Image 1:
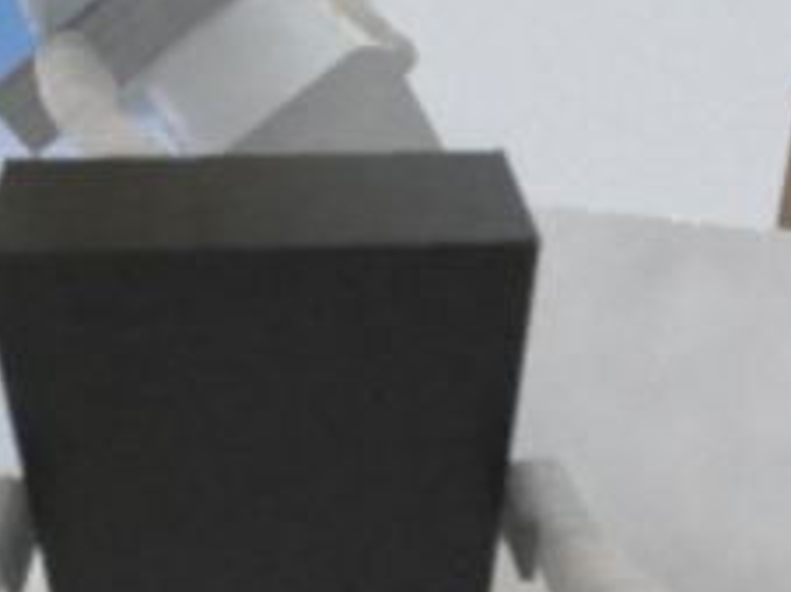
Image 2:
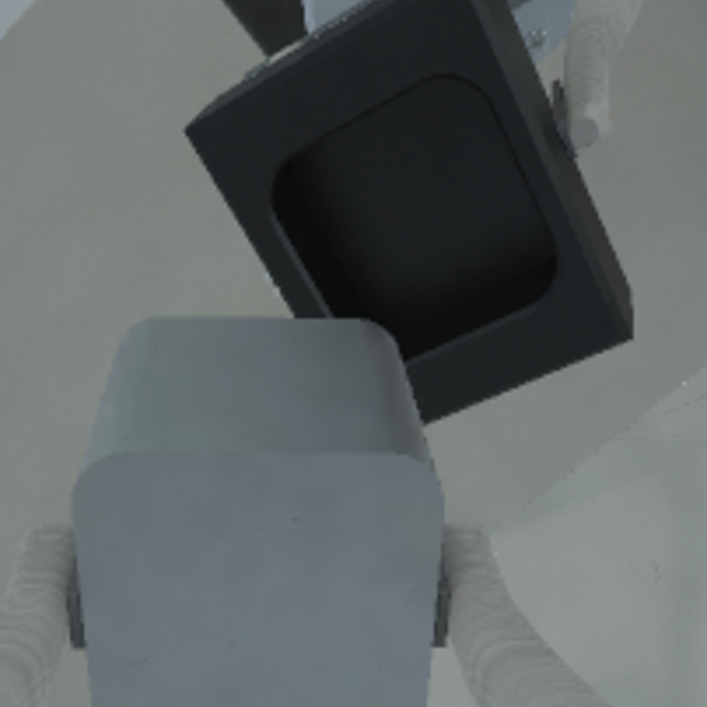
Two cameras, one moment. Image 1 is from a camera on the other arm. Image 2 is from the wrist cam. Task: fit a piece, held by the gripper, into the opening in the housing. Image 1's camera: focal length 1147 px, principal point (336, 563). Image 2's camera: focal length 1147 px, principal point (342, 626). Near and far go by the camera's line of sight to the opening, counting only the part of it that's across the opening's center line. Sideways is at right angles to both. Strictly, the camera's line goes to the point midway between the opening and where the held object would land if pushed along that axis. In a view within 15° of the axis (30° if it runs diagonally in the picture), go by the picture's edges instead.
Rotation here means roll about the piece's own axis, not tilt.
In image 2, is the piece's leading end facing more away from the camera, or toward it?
Away
